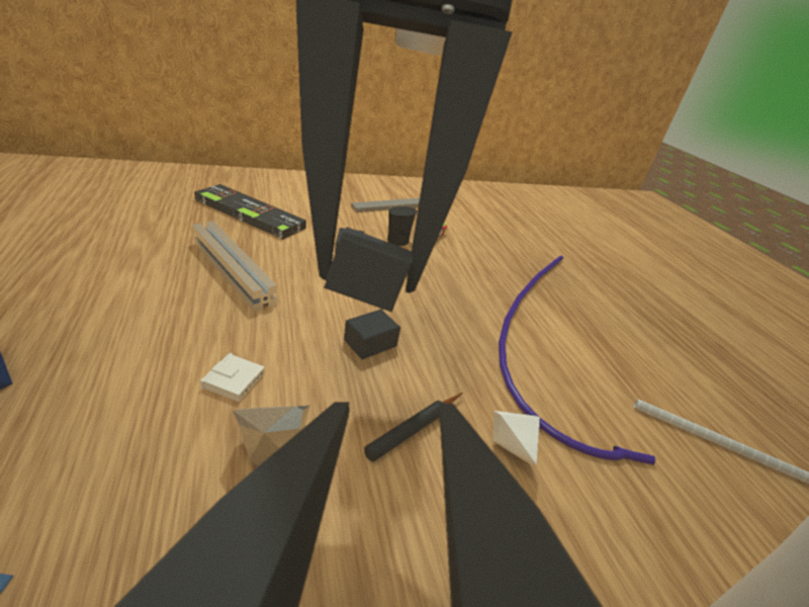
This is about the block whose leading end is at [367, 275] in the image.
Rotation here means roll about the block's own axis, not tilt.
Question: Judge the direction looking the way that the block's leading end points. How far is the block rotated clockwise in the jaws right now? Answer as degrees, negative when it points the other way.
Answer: -12
